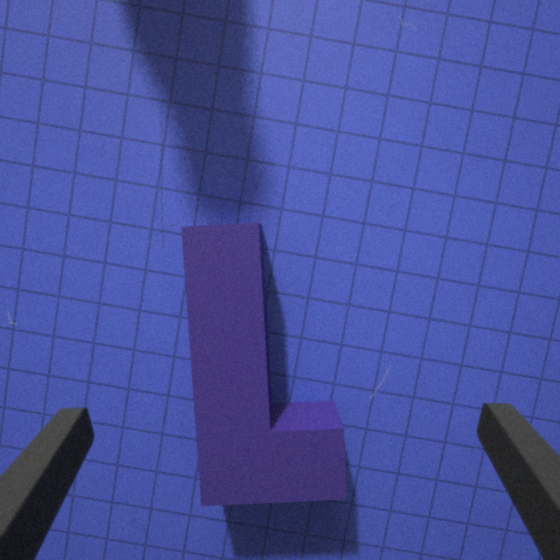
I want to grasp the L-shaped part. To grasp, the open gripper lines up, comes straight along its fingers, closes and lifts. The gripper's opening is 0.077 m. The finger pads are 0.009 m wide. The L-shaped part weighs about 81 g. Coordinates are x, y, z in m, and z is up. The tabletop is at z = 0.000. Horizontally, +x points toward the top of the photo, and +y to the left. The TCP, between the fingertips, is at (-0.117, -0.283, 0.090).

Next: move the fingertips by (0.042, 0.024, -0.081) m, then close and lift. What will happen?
It's held firmly, and lifts cleanly.

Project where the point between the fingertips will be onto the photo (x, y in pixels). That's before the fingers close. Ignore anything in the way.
(221, 223)

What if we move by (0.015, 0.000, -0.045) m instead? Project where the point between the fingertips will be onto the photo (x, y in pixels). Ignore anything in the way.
(283, 307)
